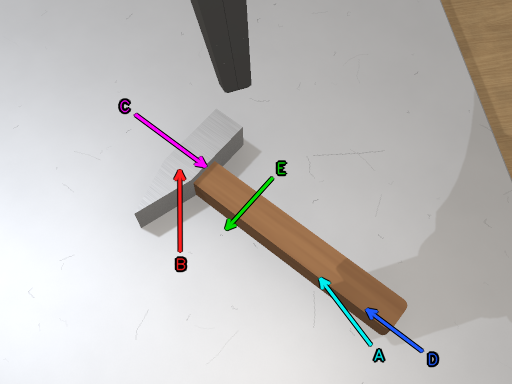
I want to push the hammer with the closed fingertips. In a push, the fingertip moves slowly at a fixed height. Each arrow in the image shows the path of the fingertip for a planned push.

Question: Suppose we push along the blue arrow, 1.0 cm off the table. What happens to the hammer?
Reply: It slides along with almost no turn.
